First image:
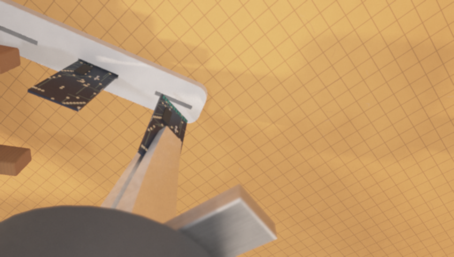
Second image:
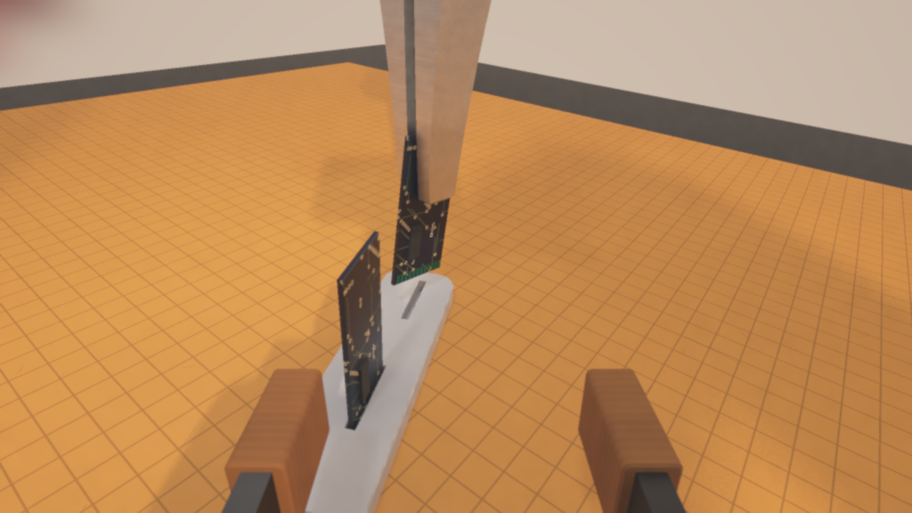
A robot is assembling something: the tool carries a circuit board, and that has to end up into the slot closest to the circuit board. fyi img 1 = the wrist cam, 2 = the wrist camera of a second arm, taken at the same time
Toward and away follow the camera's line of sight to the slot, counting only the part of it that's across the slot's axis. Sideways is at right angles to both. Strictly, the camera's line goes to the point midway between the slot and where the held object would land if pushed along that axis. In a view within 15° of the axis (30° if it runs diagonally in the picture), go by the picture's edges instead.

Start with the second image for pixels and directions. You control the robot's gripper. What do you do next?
Tilt the circuit board's tail end 5 degrees to the left and 3 degrees nearer to the camera, pivoting on its tip. Turn it 31 degrees anticlockwise, as seen from its tail end. Move the circuit board 0.8 mm to the left and 2.7 mm nearer to the camera. Then guide it straight in.
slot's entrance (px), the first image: (173, 100)
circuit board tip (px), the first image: (174, 107)
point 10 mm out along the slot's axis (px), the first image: (170, 106)
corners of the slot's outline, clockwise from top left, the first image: (155, 90), (192, 106), (190, 109), (154, 94)
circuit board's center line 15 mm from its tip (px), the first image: (170, 120)
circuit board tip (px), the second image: (416, 275)
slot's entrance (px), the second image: (414, 298)
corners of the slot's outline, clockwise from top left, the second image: (419, 280), (426, 281), (408, 319), (400, 317)
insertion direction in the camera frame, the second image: [-0.05, 0.86, 0.51]
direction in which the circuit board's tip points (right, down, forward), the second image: [-0.14, 0.88, 0.45]
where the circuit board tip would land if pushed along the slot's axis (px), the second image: (416, 294)
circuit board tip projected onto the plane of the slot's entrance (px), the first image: (177, 102)
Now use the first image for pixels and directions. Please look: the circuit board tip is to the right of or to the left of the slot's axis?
right
